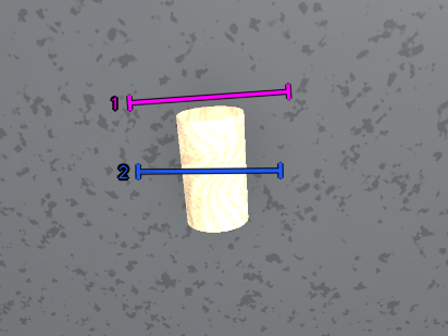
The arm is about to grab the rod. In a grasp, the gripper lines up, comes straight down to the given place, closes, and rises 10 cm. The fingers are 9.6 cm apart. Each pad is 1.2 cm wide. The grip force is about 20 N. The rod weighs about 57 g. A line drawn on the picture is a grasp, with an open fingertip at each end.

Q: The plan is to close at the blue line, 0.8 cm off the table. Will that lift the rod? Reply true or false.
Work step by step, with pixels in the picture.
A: Open fingertips: (138, 171) and (280, 170)
Way in: clear.
The fingers overlap it by 3.3 cm from their tips.
Width at the pads: 4.0 cm
Once gripped, the pads press on it head-on.
Weight: about 57 g
Center of mass: (214, 168), 0.6 cm horizontally from the middle of where it's gripped
The pads can hold that.
Answer: true
